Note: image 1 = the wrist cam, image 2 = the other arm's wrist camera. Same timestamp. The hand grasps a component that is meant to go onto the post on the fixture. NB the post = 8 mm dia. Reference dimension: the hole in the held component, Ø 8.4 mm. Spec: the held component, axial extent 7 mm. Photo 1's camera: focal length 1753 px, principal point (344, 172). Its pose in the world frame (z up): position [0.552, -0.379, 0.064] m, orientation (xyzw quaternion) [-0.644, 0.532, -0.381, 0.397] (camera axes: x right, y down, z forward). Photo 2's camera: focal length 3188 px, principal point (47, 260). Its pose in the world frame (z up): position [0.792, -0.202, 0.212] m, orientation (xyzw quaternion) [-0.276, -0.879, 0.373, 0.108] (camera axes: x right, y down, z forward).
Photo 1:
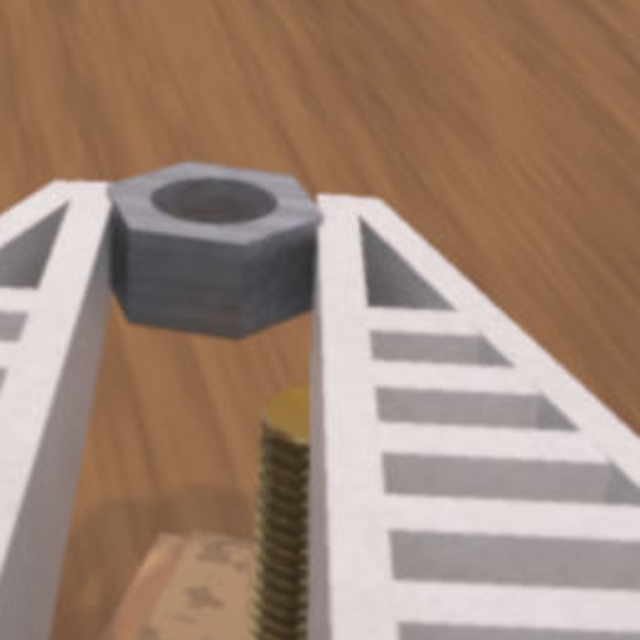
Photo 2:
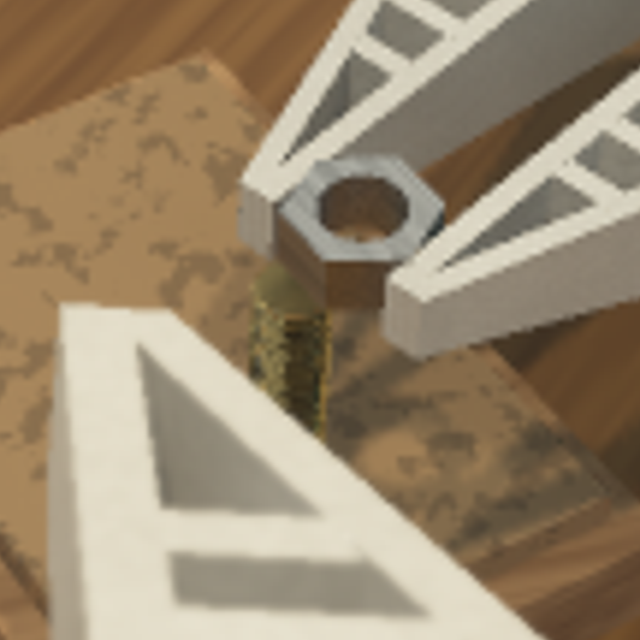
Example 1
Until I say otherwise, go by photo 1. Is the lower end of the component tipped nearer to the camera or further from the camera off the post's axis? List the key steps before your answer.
Lower end at (210, 295)
10 mm back along its center line: (216, 154)
If it were straight, that would be at (216, 157)
The difference has a component of 3.1 px further from the camera
At about 6.05 px/mm, that's 3.1 / 6.05 = 0.5 mm
Its tail end leans asin(0.5 / 10) = 3° that way, so its lower end points nearer to the camera
So: Nearer
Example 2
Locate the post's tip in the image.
(318, 412)
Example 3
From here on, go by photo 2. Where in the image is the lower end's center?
(360, 260)
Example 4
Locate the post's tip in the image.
(293, 287)
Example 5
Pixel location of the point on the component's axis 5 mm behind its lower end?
(361, 222)
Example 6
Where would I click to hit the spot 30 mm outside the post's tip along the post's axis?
(306, 44)
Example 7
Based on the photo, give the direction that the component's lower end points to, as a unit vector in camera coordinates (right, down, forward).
[0.05, 0.69, 0.72]
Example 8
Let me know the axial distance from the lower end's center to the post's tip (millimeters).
8.7
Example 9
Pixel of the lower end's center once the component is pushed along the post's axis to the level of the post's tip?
(355, 328)
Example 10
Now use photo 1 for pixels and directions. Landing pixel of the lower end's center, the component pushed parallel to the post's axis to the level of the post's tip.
(205, 408)
